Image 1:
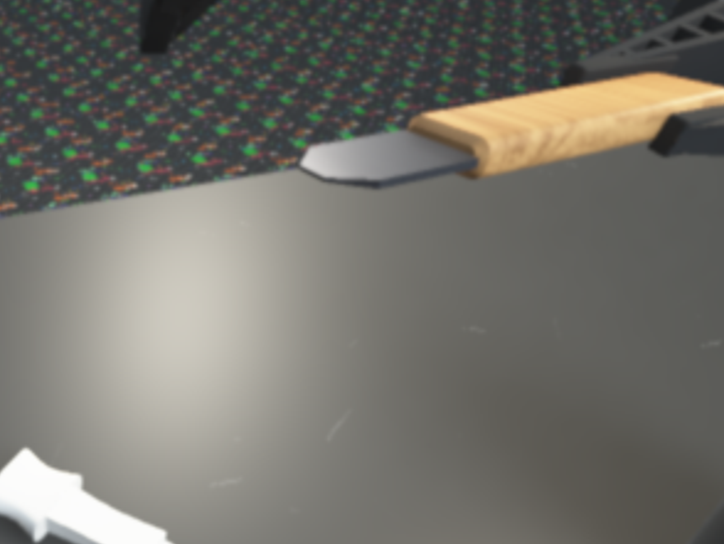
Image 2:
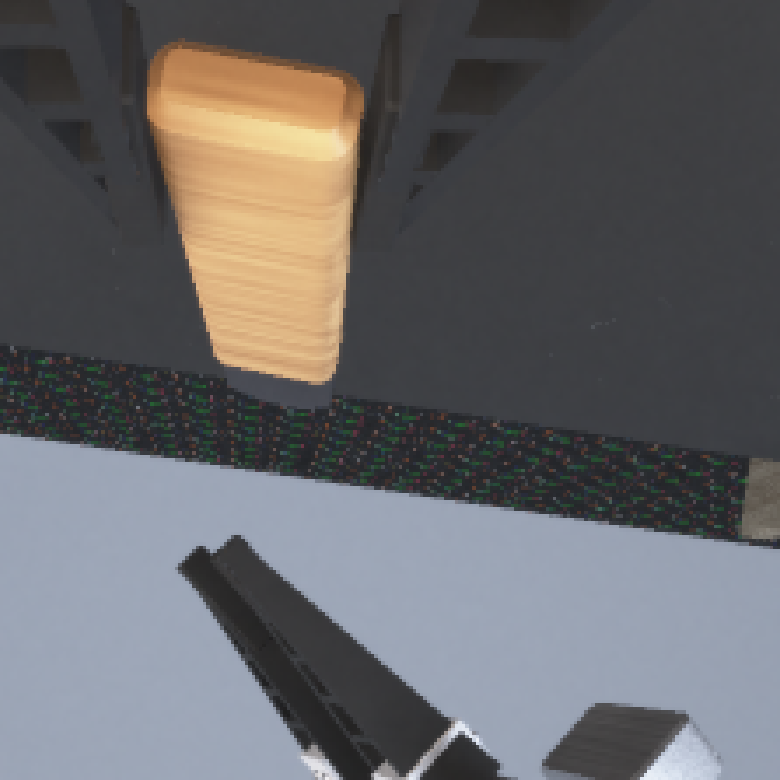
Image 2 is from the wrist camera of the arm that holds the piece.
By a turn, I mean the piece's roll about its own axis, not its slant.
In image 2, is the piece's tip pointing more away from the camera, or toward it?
away
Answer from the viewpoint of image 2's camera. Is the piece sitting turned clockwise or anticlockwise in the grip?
clockwise
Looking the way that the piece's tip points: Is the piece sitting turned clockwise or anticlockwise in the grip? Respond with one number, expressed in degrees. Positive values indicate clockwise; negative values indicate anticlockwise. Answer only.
11
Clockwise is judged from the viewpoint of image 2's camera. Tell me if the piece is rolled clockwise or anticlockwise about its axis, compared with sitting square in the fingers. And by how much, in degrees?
clockwise, 11°
